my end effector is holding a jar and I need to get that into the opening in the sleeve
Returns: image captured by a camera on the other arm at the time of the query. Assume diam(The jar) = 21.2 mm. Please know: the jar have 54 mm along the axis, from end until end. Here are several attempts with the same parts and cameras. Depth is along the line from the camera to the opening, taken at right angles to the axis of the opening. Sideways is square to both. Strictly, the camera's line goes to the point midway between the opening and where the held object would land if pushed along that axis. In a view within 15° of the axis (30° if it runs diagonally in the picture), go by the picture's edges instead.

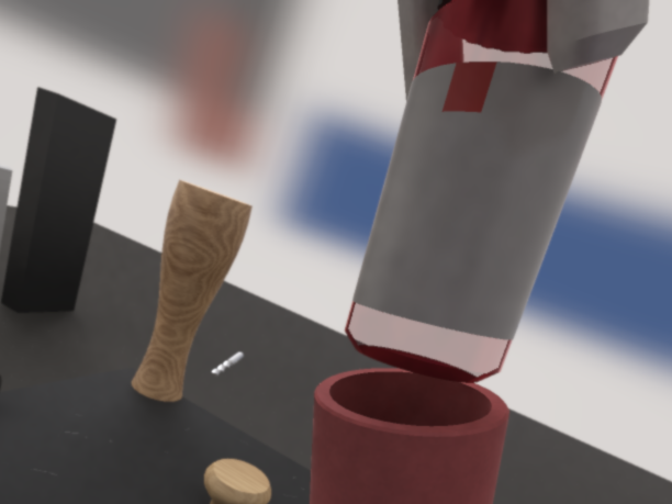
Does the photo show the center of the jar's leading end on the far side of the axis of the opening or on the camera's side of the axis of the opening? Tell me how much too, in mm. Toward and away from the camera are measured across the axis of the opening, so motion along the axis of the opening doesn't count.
Camera's side, 2.0 mm

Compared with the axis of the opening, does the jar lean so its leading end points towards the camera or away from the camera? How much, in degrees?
Towards, 7°

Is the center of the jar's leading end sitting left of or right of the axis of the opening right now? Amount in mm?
Right, 0.6 mm

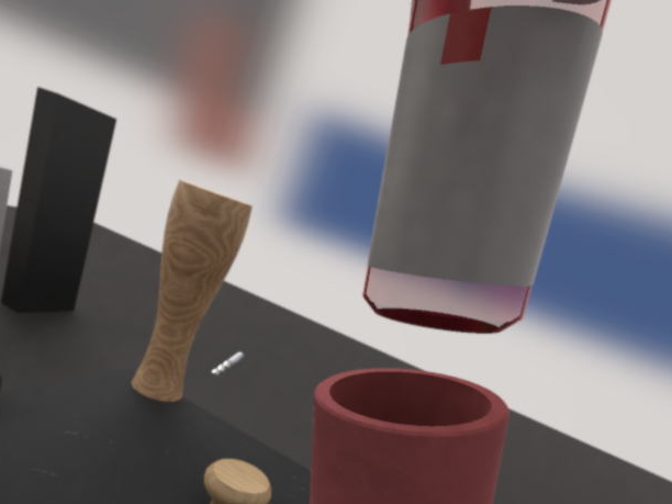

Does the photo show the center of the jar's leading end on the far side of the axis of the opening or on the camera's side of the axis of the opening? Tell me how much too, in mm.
Far side, 1.7 mm

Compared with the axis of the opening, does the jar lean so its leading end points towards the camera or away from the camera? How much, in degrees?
Towards, 3°

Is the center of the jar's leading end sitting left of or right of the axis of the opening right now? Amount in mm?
Right, 2.7 mm

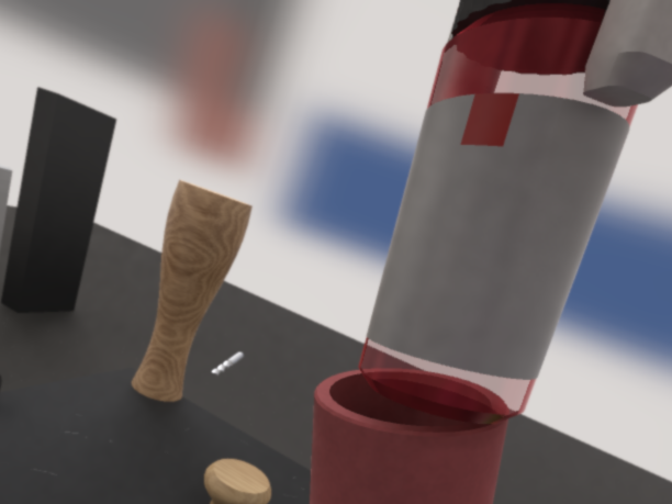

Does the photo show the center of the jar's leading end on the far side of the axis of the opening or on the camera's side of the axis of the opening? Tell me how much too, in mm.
Camera's side, 5.8 mm

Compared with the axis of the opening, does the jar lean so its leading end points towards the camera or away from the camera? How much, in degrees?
Towards, 7°

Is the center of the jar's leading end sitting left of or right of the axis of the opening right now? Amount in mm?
Right, 3.5 mm

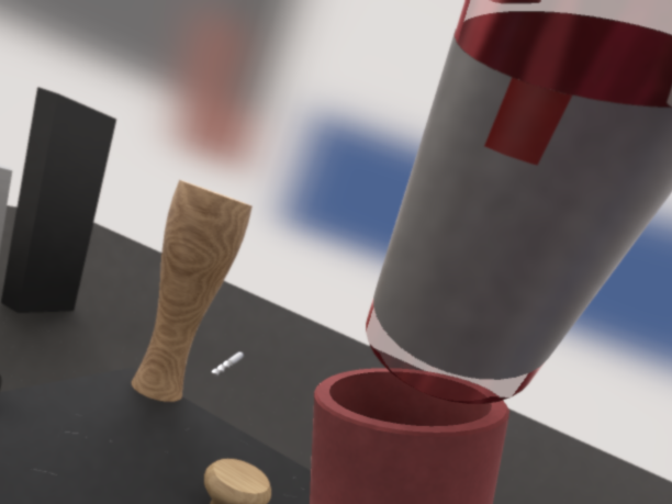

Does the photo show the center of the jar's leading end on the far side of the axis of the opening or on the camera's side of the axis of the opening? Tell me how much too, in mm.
Camera's side, 5.1 mm

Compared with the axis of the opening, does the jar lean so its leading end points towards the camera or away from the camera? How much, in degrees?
Away, 28°

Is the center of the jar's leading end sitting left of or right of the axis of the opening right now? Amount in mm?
Right, 4.0 mm
